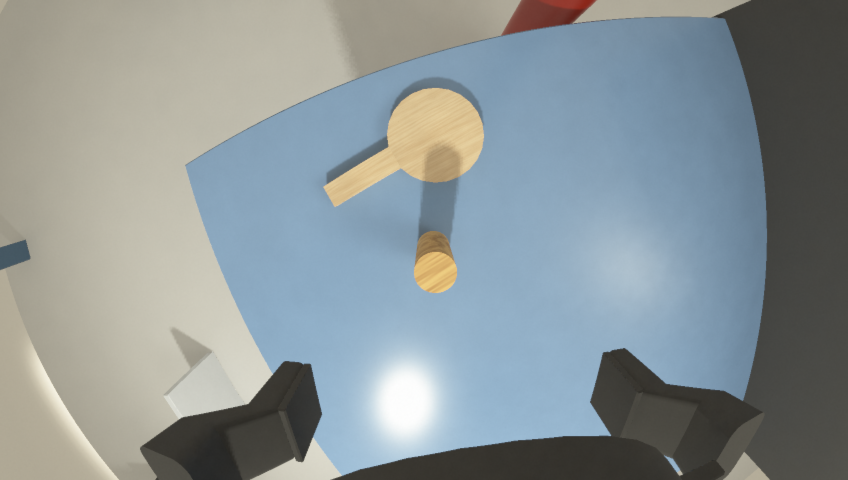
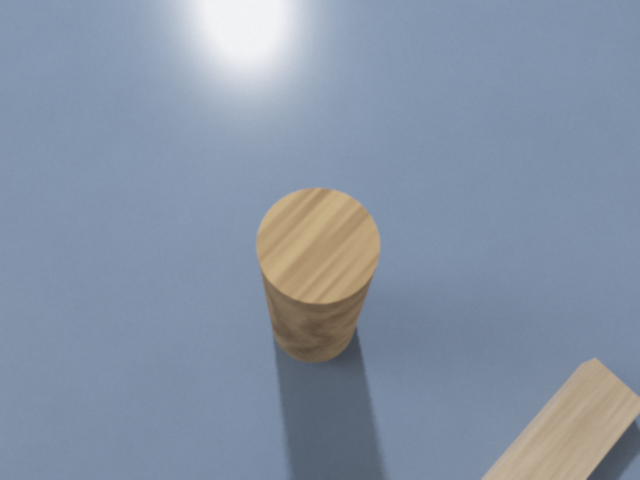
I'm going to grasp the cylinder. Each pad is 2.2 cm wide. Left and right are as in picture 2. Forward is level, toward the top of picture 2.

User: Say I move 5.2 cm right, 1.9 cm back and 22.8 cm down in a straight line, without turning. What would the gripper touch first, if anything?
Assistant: Nothing
